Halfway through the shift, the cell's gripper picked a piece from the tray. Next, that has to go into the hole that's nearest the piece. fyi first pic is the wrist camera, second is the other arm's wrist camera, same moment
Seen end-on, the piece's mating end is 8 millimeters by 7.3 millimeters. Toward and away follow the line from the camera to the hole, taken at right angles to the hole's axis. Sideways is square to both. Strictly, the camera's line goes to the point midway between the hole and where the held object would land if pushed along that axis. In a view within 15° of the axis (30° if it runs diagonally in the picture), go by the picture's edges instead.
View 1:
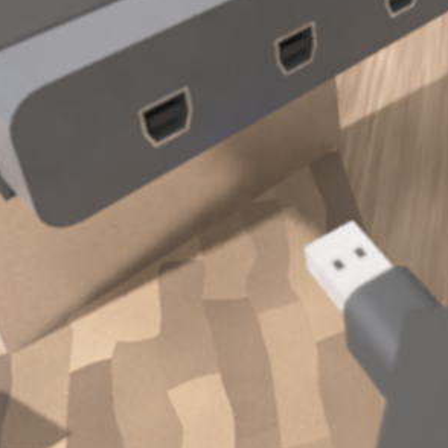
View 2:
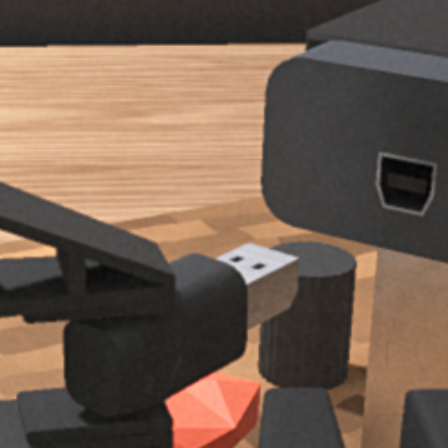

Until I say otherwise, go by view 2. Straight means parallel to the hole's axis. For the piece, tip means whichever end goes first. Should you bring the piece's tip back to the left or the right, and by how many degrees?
The left, 9°
